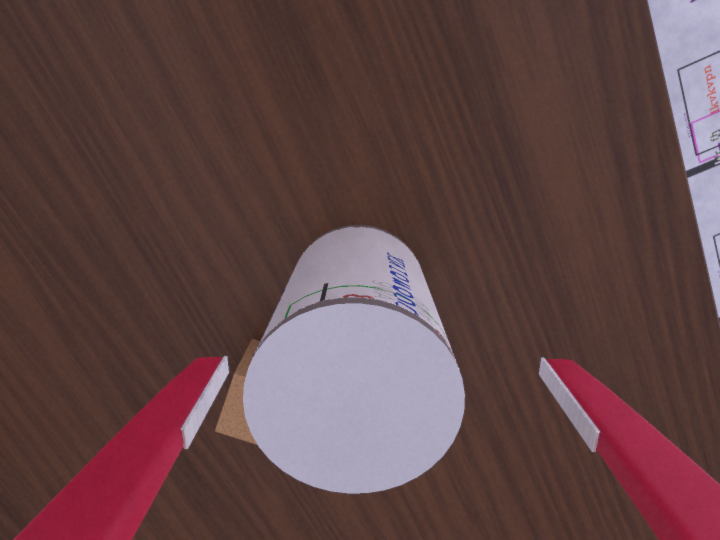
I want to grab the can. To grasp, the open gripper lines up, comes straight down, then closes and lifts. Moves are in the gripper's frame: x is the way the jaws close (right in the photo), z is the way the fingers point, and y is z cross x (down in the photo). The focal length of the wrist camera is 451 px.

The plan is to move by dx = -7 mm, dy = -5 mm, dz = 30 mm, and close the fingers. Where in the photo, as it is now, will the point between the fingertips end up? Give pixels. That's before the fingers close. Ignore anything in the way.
(354, 297)

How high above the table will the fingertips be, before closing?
115 mm

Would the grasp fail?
Yes

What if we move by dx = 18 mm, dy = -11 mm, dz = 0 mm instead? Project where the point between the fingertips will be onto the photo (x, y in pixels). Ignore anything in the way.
(465, 320)
